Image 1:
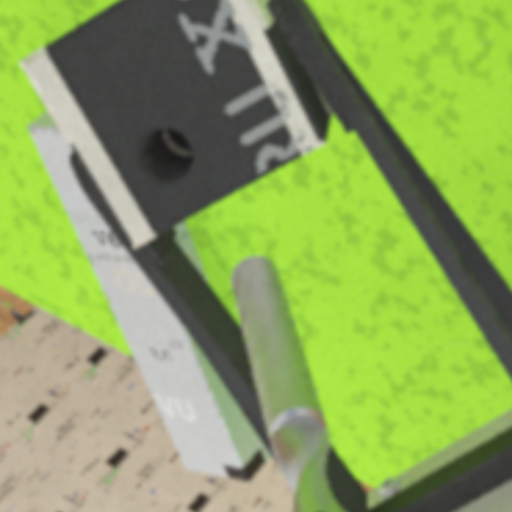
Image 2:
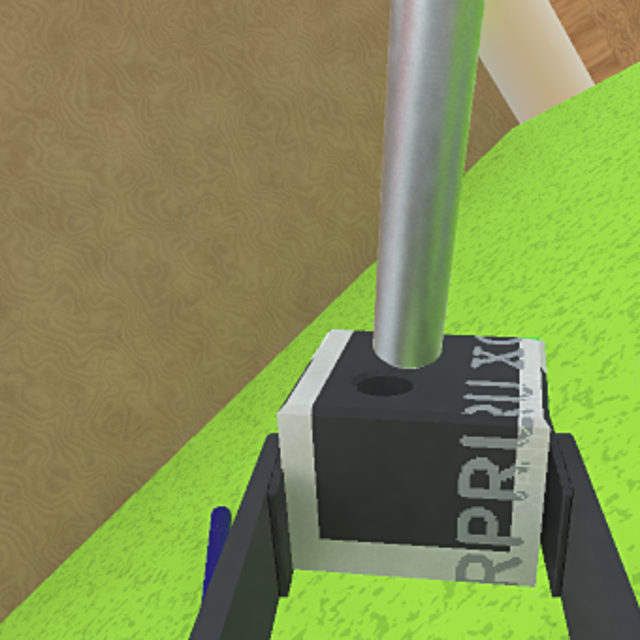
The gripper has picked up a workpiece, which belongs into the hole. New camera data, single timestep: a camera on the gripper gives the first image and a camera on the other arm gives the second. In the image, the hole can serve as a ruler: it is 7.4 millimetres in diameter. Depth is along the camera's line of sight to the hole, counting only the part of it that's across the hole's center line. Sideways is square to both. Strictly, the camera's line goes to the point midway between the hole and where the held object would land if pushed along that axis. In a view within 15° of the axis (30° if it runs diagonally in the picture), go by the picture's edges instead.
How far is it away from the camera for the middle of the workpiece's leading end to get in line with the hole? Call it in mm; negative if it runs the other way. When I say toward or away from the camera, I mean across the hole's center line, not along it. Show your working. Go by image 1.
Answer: Image 1: leading end at (255, 276), hole at (167, 156)
Image 2: leading end at (406, 352), hole at (384, 382)
Let g be the gap along the axis, d the offset away from image 1's camera, and s the offset to the right in image 1
s ≈ 18.4 mm
In image 1 it looks 4.8 mm out along the axis: 0.26 g + 0.95 d - 0.19 s = 4.8
In image 2 it looks 3.1 mm out along the axis: 0.92 g - 0.16 d - 0.36 s = 3.1
Solving: g = 11.5 mm, d = 5.6 mm
=> -5.6

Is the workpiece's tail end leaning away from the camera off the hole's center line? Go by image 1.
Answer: yes

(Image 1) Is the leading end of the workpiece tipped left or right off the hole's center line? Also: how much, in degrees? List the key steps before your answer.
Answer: Leading end at (255, 276)
50 mm back along its center line: (312, 481)
If it were straight, that would be at (211, 415)
The difference has a component of 122.2 px right
At about 9.15 px/mm, that's 122.2 / 9.15 = 13.4 mm
Its tail end leans asin(13.4 / 50) = 16° that way, so its leading end points left
=> 16° left

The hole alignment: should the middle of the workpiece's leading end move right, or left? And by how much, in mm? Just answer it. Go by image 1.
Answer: 18.4 mm left
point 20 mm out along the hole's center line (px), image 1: (143, 188)
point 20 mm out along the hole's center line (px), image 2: (382, 226)
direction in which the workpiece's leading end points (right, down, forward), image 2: [-0.08, 0.72, 0.69]
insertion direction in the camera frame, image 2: [0.00, 0.88, 0.48]
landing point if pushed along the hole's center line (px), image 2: (407, 450)
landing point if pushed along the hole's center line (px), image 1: (262, 254)
